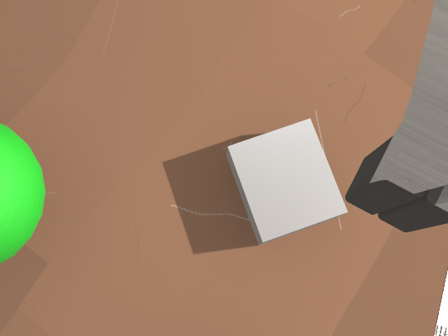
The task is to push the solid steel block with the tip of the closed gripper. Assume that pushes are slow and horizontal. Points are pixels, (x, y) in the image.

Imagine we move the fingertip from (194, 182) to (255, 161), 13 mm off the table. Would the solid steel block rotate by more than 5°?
Yes
